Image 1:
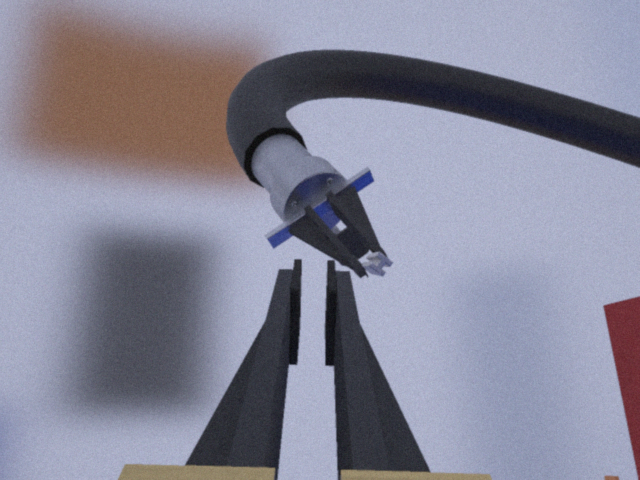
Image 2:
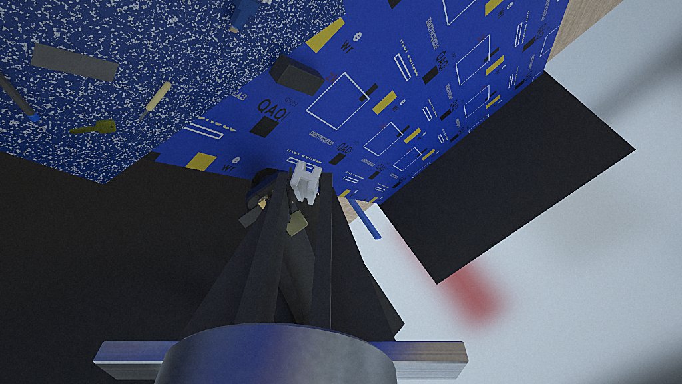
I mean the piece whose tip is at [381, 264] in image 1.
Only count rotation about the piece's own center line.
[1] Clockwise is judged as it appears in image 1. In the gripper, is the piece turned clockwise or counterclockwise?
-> counterclockwise
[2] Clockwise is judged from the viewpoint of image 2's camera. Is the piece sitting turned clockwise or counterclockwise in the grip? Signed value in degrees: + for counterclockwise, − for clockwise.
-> -19
